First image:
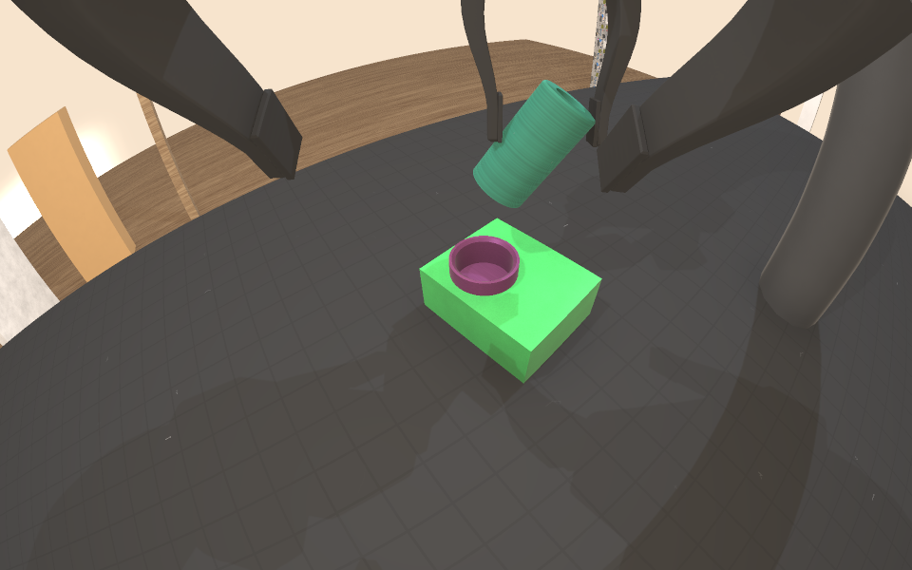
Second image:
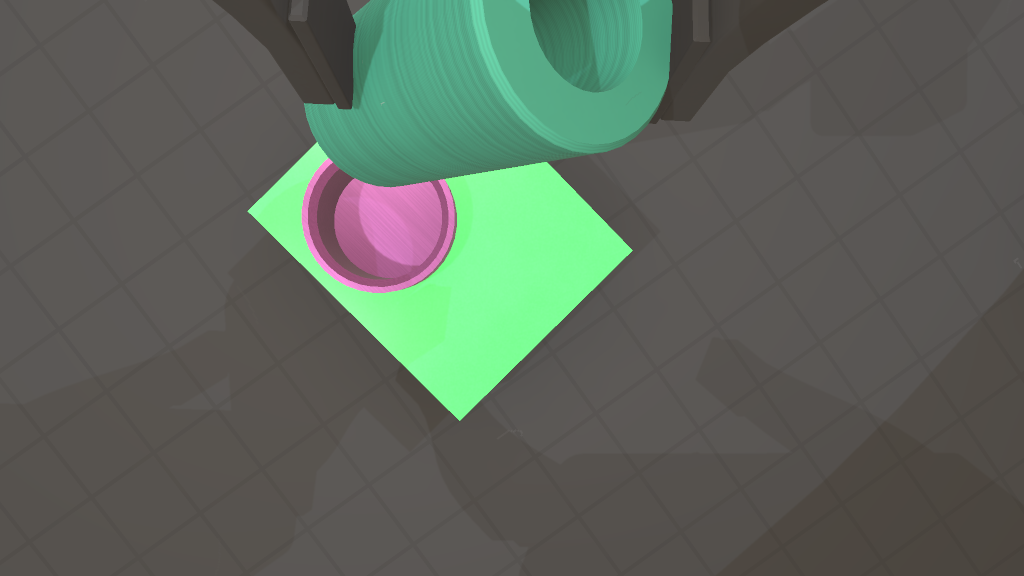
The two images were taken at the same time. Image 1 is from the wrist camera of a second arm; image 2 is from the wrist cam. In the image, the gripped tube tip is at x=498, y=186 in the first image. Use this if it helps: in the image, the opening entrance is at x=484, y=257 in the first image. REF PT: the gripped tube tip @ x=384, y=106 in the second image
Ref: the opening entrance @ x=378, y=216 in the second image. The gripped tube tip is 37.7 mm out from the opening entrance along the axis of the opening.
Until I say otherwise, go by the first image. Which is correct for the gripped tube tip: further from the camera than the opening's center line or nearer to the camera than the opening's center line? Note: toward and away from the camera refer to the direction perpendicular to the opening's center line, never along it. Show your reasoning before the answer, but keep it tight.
Leading end at x=498, y=186, opening at x=484, y=257
Gap along the axis ≈ 37.7 mm
Pushed straight in, it lands at x=496, y=235
Its miss has a component of 22.7 px further from the camera
Scale that way ≈ 1.04 px/mm
Offset = 22.7 / 1.04 = 21.8 mm
Final answer: further
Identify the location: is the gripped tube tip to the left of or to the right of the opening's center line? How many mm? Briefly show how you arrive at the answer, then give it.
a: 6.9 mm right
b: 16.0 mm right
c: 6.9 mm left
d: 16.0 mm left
Leading end at x=498, y=186, opening at x=484, y=257
Gap along the axis ≈ 37.7 mm
Pushed straight in, it lands at x=496, y=235
Its miss has a component of 11.0 px to the right
Scale that way ≈ 1.59 px/mm
Offset = 11.0 / 1.59 = 6.9 mm
Final answer: a
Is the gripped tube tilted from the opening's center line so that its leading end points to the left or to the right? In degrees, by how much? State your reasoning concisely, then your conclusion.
Leading end at x=498, y=186
50 mm back along its center line: x=551, y=122
If it were straight, that would be at x=500, y=105
The difference has a component of 52.1 px to the right
At about 1.9 px/mm, that's 52.1 / 1.9 = 27.4 mm
Its tail end leans asin(27.4 / 50) = 33° that way, so its leading end points to the left
Final answer: 33 degrees left
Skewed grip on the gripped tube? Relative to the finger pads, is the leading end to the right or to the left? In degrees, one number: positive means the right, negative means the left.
-33
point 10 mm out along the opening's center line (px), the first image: x=484, y=245
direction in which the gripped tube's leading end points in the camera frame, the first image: [-0.52, 0.56, 0.65]
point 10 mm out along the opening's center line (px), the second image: x=371, y=214
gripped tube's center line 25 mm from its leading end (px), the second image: x=438, y=82
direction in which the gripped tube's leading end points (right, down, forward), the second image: [-0.57, -0.07, 0.82]
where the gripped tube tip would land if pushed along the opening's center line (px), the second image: x=408, y=141
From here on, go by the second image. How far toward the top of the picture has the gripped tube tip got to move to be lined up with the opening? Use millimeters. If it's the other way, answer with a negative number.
-21.3
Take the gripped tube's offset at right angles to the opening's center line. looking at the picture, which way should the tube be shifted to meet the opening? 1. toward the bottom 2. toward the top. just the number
1
